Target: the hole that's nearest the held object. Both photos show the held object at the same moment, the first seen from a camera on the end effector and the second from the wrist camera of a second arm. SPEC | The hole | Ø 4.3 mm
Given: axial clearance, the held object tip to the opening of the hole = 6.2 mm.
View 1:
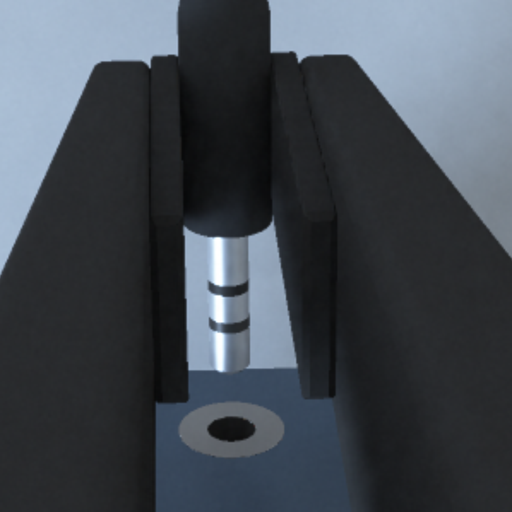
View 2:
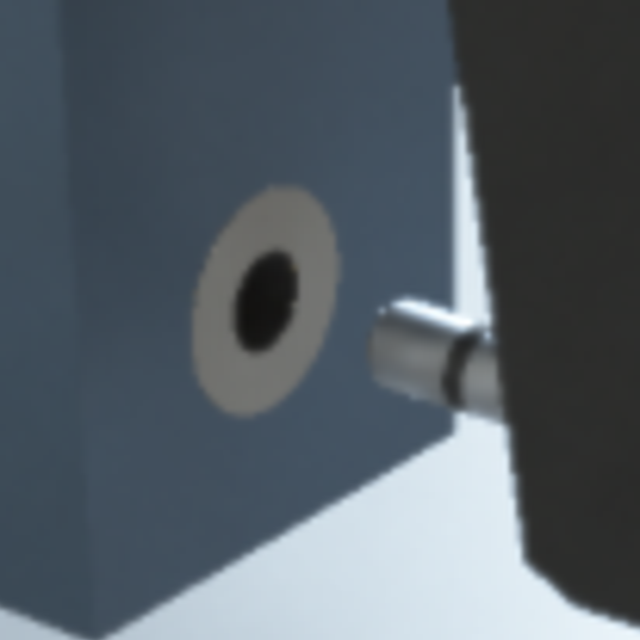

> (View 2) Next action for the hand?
It's lined up and straight, so slide it straight in.

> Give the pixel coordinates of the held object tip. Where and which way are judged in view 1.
[230, 367]

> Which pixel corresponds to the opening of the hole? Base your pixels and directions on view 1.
[231, 429]

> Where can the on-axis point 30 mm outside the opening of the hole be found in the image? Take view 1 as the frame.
[226, 110]

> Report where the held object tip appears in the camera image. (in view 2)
[385, 339]

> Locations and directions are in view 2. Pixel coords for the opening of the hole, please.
[265, 301]

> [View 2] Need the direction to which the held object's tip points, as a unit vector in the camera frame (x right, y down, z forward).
[-0.78, -0.39, 0.49]

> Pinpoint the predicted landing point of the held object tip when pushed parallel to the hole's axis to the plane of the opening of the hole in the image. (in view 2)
[265, 300]

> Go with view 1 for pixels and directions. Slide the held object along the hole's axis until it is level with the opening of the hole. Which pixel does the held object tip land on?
[231, 429]

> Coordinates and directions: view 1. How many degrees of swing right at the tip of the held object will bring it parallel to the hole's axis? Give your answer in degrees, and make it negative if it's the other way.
0
